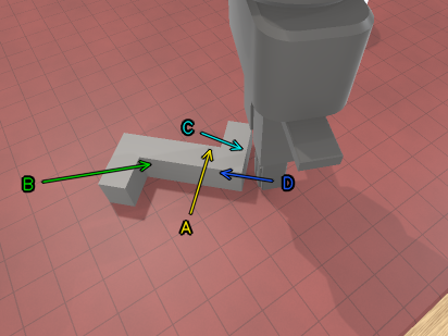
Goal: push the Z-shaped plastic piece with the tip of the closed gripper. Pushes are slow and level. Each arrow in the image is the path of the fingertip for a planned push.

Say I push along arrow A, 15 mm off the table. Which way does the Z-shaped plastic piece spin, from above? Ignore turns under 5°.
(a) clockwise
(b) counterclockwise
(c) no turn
b
